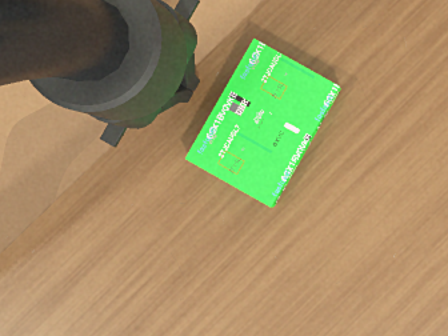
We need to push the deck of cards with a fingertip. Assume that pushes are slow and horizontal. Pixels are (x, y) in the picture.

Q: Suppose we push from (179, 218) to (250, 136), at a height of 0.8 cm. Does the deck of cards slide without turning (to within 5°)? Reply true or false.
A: true
